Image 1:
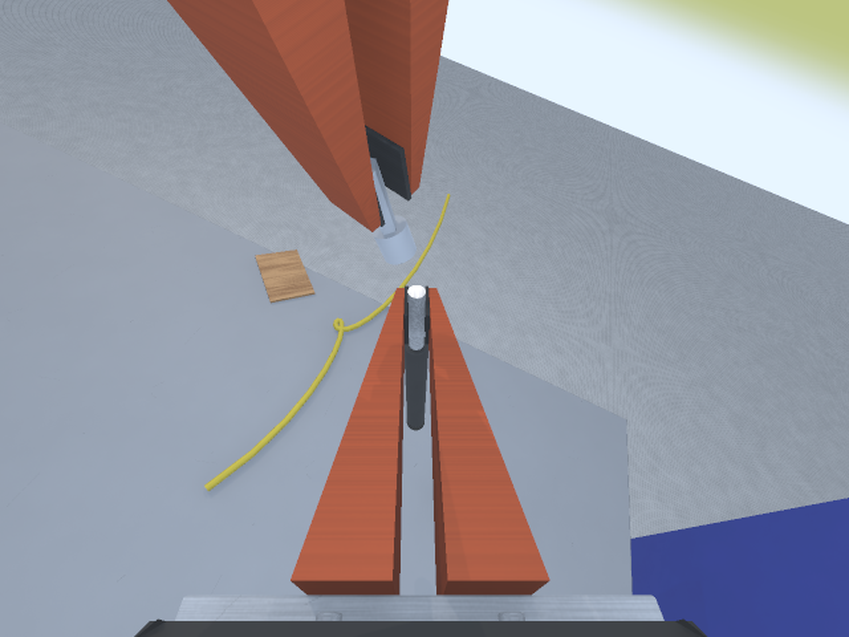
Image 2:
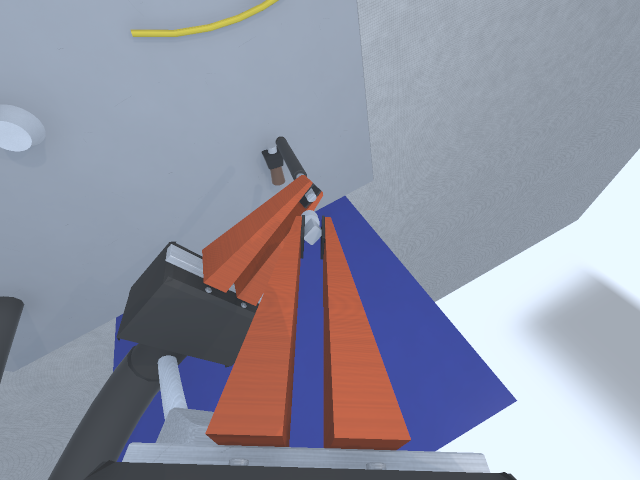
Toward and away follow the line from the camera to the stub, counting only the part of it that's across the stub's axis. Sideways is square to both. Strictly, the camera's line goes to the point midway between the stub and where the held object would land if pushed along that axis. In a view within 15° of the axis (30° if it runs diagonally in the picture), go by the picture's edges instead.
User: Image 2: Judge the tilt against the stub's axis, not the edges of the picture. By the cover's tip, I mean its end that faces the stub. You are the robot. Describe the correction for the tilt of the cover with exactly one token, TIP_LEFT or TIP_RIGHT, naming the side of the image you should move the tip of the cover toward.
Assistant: TIP_LEFT
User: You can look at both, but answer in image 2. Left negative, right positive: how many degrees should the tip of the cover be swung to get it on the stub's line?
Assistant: -3°
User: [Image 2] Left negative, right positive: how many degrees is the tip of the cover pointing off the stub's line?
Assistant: 3°
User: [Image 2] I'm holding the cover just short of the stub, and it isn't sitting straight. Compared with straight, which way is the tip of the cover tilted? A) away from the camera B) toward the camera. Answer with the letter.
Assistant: A
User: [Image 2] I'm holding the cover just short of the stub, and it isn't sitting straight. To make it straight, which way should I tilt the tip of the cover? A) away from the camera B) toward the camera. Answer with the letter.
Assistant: B
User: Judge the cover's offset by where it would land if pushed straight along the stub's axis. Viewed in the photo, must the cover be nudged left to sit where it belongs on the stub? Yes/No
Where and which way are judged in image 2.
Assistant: No
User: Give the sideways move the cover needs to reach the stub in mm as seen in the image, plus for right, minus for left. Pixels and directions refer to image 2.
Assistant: +8.3 mm
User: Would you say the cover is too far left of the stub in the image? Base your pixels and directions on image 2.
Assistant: Yes
